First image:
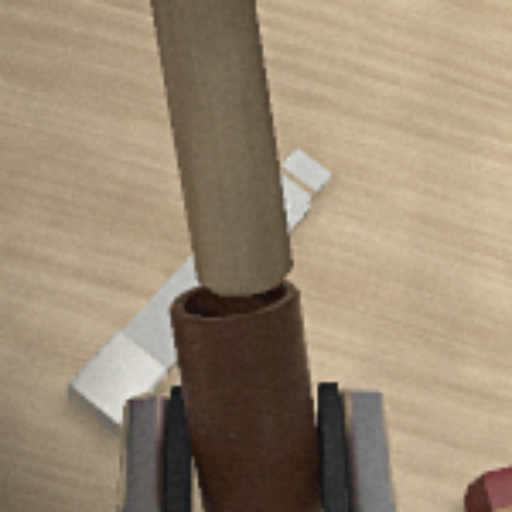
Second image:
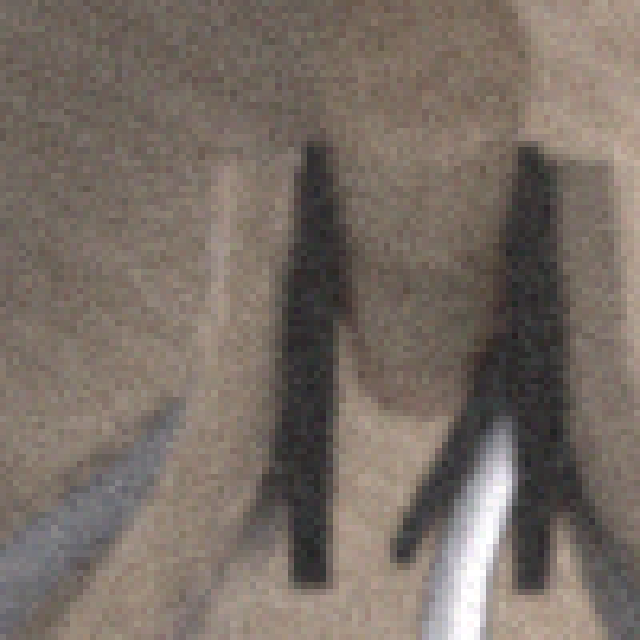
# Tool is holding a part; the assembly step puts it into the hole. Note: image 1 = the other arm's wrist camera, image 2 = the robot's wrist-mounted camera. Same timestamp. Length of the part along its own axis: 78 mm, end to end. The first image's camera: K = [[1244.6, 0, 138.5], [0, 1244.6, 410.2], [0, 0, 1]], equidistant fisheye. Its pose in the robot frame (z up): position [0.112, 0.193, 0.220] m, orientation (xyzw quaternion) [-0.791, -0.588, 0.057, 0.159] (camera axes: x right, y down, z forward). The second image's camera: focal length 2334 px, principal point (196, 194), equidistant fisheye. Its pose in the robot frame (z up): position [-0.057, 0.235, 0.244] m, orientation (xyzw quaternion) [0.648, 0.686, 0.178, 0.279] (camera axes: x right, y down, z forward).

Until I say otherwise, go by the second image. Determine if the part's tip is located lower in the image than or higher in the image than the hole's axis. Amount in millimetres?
Lower, 3.9 mm
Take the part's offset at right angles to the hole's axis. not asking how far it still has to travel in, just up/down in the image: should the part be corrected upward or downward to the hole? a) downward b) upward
b
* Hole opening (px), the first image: (233, 297)
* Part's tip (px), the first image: (246, 283)
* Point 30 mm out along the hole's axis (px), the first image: (191, 30)
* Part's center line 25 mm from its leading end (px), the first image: (211, 54)
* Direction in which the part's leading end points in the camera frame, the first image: [0.17, 0.90, 0.40]
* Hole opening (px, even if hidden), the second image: (421, 272)
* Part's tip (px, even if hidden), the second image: (423, 313)
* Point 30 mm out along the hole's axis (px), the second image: (421, 195)
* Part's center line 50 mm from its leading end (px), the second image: (423, 180)
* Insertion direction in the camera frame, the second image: [0.09, 0.21, 0.97]
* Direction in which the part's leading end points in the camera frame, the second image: [0.09, 0.21, 0.97]
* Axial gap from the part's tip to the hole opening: 2.6 mm
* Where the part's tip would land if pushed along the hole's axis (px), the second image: (423, 318)
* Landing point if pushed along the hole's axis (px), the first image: (249, 305)
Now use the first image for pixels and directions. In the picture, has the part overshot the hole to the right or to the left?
It has overshot to the right.
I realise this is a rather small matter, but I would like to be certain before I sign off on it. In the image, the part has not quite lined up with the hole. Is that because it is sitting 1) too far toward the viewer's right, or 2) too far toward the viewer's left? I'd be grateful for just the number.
1
